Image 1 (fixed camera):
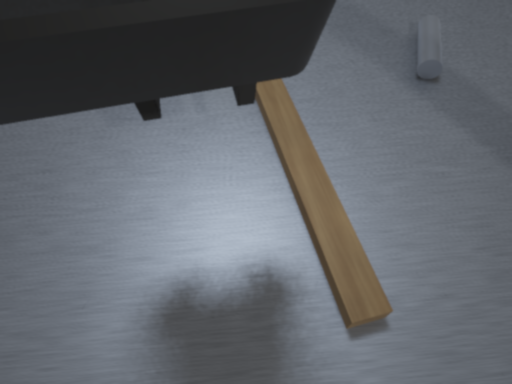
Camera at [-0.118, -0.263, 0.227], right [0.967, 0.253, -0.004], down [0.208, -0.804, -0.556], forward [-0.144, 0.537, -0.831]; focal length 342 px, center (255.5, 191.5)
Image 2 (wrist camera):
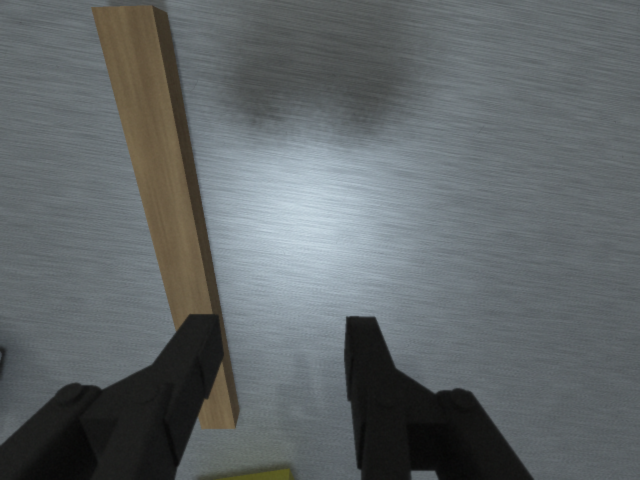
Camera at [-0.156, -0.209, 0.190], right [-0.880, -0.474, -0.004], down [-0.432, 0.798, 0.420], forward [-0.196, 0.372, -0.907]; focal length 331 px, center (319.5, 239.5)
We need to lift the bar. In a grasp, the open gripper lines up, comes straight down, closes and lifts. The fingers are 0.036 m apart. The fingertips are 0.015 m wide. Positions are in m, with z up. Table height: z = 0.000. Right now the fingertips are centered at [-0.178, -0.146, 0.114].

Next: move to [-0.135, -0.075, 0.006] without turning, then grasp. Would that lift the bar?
Yes

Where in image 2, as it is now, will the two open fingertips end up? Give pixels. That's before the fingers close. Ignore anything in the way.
[164, 271] and [220, 272]

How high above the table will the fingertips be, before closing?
0.006 m

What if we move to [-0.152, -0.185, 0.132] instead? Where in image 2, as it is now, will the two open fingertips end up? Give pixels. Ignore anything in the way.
[137, 201] and [334, 204]

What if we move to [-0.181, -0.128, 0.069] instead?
[242, 296] and [324, 297]

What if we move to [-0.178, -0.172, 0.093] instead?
[269, 233] and [382, 235]

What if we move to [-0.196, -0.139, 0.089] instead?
[278, 322] and [373, 323]

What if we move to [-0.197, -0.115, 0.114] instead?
[241, 419] and [348, 421]

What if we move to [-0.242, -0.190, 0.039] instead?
[420, 217] and [494, 218]

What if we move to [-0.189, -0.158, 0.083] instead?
[284, 267] and [381, 268]
